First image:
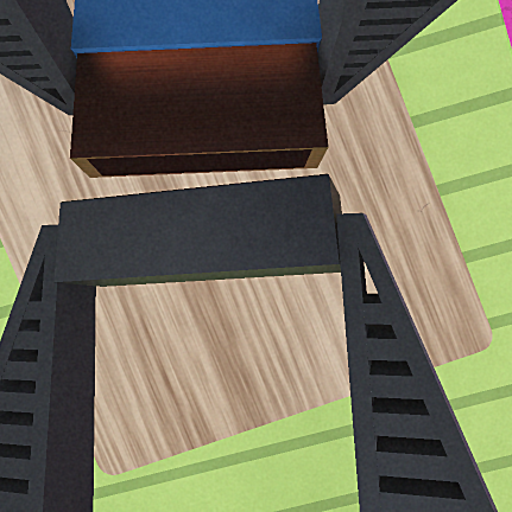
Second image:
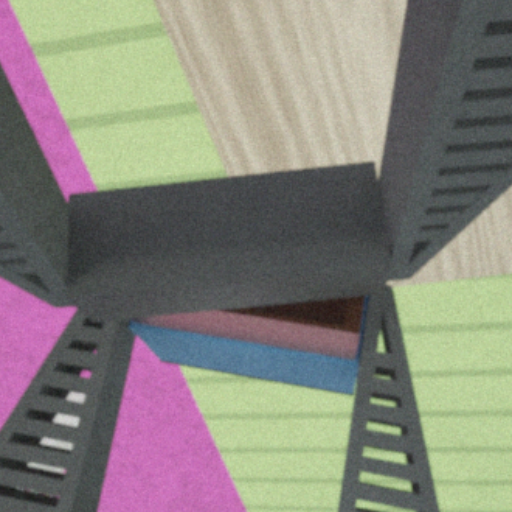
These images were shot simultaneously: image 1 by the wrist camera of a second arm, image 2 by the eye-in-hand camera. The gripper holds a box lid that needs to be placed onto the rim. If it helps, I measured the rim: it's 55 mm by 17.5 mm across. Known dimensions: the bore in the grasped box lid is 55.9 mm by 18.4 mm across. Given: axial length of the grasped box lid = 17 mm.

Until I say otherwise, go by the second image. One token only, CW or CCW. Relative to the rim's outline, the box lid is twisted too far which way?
CCW
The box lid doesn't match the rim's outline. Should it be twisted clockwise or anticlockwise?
clockwise
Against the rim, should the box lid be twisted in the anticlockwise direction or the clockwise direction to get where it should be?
clockwise
